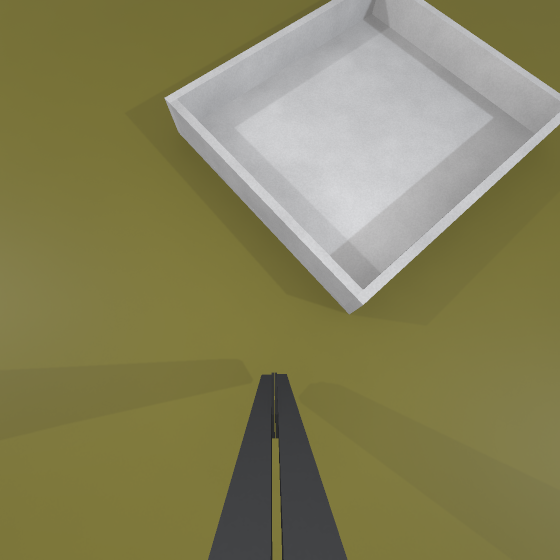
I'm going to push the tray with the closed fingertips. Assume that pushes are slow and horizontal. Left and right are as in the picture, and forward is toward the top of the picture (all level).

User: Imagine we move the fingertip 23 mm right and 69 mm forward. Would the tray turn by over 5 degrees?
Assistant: No.

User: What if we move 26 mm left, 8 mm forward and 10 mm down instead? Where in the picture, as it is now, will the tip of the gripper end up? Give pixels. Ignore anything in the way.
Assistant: (208, 359)

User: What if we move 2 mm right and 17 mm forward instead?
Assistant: (279, 336)
